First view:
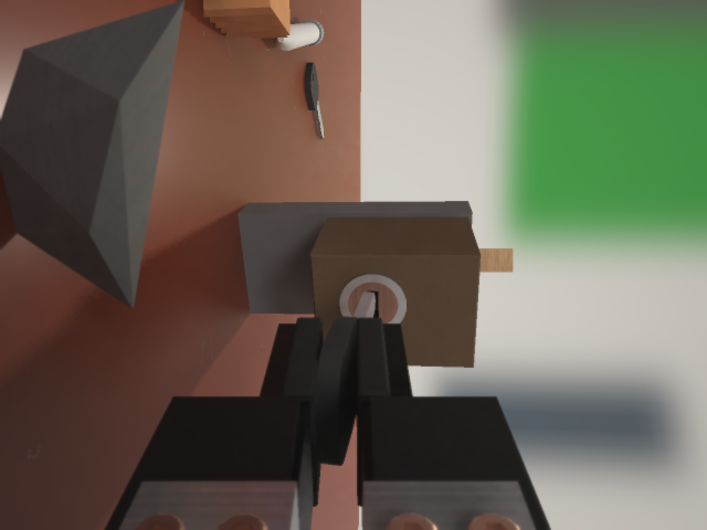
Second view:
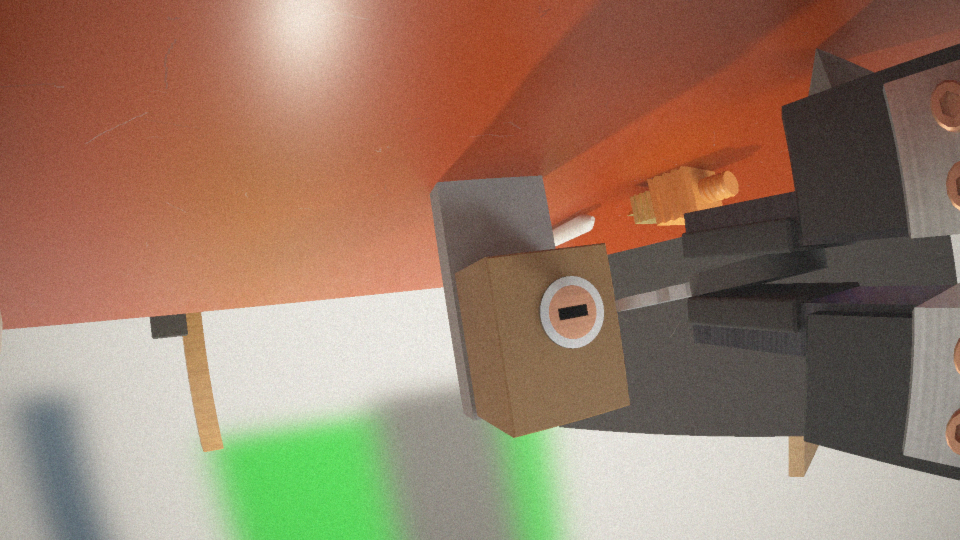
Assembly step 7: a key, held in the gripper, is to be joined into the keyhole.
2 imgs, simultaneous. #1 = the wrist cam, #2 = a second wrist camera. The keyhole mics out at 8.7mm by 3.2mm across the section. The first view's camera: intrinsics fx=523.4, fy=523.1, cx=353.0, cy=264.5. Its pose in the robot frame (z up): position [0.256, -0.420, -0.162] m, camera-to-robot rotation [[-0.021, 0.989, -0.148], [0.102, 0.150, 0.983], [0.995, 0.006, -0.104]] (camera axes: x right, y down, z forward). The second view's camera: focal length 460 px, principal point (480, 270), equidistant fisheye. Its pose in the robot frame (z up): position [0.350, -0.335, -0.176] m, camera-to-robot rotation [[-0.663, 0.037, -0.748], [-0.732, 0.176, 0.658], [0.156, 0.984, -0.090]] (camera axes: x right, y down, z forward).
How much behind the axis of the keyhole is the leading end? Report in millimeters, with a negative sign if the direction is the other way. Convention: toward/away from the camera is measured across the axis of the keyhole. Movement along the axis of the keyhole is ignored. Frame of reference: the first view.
-6.7
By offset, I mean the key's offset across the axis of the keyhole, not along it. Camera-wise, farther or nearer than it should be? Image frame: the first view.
Nearer
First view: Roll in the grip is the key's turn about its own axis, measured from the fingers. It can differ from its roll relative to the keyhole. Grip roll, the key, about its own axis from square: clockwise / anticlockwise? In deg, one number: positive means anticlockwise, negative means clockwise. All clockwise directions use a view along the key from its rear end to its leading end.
-1
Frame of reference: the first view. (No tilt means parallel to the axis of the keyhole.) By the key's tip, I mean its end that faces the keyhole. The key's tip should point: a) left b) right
a
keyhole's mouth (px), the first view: (372, 304)
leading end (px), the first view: (370, 303)
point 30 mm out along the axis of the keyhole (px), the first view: (364, 364)
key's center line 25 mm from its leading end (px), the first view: (354, 346)
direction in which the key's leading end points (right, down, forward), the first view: [0.16, -0.29, 0.94]
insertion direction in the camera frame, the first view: [0.10, -0.39, 0.92]
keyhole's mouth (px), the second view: (573, 312)
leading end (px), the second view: (619, 305)
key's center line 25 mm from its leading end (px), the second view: (693, 288)
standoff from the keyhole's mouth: 12.2 mm
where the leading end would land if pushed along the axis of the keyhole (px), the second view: (595, 308)
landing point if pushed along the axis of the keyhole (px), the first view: (373, 283)
